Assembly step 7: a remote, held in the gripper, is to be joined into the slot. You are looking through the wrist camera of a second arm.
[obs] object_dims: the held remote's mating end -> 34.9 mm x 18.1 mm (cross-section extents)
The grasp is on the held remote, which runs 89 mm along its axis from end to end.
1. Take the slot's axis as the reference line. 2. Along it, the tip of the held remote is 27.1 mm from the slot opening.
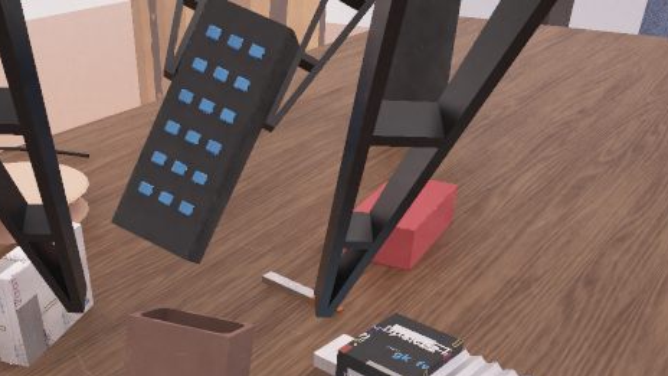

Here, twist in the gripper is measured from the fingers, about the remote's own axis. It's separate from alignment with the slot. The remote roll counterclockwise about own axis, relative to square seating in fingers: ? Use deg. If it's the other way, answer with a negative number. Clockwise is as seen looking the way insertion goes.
-18
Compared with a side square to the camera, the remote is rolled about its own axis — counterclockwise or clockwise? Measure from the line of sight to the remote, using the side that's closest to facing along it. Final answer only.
clockwise
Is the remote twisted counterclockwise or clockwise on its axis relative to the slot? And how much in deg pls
counterclockwise, 6°
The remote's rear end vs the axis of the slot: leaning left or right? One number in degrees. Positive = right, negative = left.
19
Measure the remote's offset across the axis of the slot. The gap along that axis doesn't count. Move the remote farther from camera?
No
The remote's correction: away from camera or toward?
Toward the camera.
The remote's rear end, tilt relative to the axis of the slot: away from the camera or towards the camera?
away
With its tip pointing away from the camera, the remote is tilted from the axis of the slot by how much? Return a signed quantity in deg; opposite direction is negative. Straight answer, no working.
-5
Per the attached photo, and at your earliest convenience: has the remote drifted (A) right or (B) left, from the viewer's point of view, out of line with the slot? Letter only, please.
B
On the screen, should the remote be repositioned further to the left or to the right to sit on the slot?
It should be repositioned further to the right.
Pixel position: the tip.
(155, 243)
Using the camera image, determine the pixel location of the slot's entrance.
(192, 320)
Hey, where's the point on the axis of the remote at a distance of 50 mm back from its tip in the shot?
(210, 121)
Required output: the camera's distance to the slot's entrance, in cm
28.5 cm
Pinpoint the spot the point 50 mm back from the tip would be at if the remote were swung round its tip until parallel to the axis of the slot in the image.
(166, 106)
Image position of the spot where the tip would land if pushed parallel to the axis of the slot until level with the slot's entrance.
(150, 311)
